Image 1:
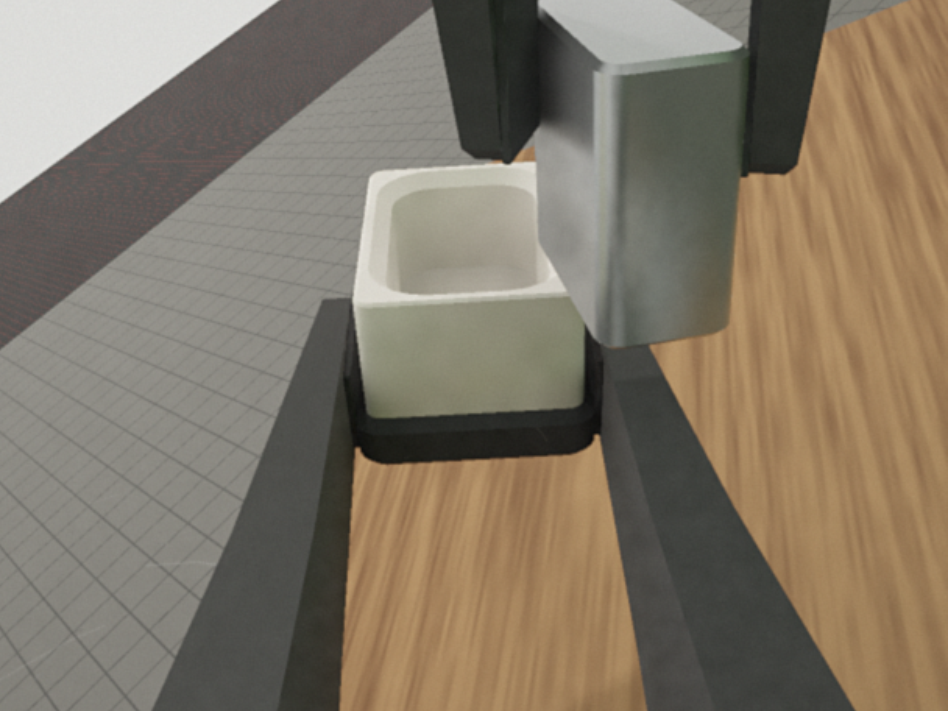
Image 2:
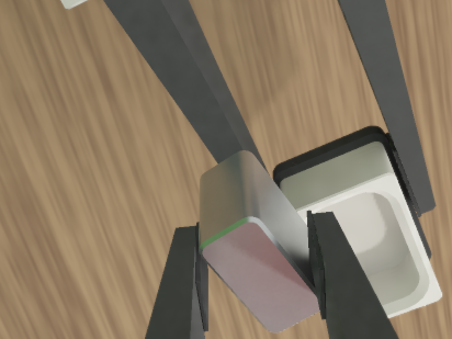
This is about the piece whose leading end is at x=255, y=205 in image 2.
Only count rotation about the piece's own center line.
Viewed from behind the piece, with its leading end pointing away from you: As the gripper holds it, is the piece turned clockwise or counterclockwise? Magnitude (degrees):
counterclockwise, 28.5 deg
